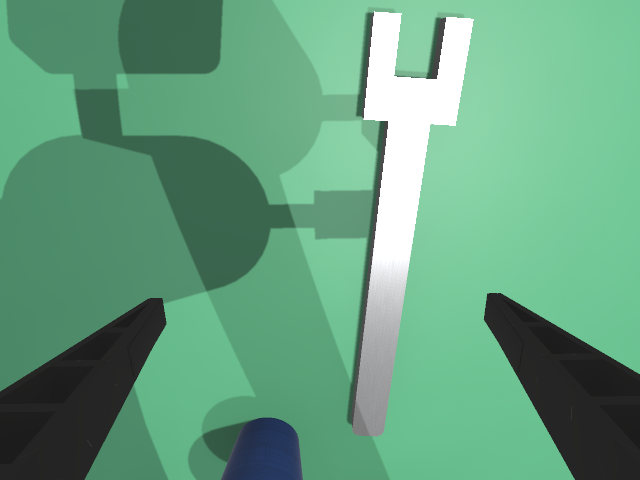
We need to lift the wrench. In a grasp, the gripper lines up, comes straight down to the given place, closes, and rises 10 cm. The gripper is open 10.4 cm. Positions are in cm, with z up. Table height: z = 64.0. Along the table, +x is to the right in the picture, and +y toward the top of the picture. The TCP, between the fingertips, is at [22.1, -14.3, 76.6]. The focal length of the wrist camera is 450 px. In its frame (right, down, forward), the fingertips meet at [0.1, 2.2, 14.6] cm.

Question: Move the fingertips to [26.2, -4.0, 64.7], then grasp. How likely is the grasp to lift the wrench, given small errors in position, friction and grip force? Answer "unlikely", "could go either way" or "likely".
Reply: unlikely

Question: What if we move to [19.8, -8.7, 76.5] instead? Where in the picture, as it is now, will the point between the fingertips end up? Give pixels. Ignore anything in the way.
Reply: [244, 132]

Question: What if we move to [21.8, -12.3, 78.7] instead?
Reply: [317, 285]

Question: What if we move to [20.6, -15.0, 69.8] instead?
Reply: [291, 248]

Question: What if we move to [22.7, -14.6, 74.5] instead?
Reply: [342, 286]
